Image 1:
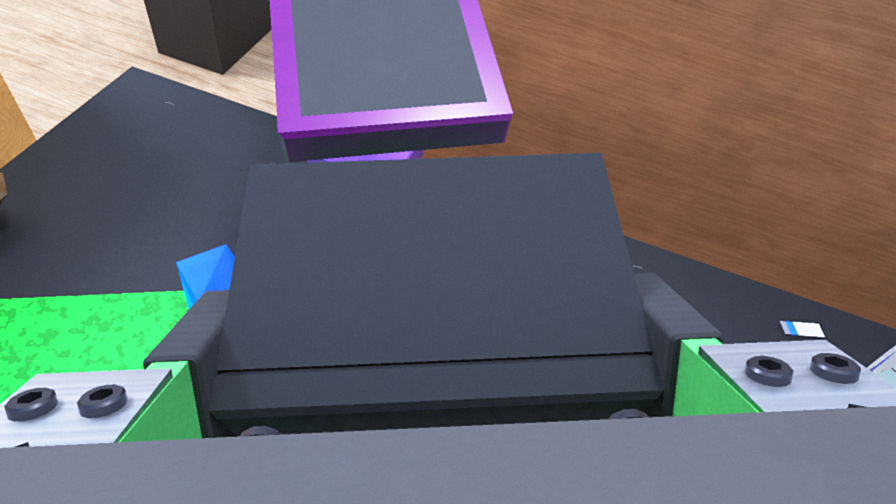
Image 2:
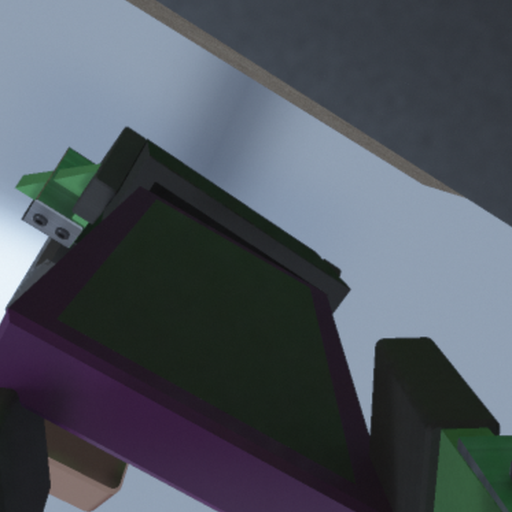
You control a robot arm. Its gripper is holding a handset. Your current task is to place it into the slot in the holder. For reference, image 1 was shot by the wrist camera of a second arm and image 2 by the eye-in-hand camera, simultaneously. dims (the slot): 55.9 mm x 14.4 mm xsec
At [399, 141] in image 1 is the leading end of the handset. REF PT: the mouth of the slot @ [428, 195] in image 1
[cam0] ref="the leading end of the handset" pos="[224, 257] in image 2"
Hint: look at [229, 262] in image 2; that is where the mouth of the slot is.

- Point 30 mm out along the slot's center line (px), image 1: [423, 92]
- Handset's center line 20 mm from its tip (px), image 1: [387, 76]
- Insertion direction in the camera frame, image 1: [0.05, 0.85, -0.53]
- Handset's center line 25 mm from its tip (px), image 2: [219, 283]
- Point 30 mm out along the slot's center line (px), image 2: [243, 293]
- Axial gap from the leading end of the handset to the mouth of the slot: 17.8 mm
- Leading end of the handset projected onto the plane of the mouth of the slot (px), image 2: [217, 241]
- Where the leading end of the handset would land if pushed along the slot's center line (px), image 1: [400, 205]
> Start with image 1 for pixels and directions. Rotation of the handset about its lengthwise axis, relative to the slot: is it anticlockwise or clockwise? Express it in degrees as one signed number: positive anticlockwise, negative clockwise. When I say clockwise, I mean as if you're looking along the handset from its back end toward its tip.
4
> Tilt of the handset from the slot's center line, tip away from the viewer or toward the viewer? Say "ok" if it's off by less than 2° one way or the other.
Away
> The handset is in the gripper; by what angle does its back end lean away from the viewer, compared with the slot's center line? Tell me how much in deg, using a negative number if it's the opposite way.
-4
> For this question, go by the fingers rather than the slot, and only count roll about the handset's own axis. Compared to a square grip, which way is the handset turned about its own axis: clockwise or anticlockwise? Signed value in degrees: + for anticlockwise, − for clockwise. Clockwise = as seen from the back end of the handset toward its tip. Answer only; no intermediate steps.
-31
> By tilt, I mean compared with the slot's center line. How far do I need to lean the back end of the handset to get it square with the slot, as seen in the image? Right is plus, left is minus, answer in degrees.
8°
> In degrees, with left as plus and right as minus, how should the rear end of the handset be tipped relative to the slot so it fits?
-8°
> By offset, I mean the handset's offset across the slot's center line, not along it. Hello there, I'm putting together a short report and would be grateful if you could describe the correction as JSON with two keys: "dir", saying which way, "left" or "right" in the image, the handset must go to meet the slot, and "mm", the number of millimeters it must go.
{"dir": "right", "mm": 5.8}
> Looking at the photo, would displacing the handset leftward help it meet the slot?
No
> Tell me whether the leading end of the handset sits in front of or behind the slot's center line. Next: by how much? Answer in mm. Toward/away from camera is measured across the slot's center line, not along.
2.9 mm behind
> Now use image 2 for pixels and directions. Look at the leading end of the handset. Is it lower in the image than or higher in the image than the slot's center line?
Higher
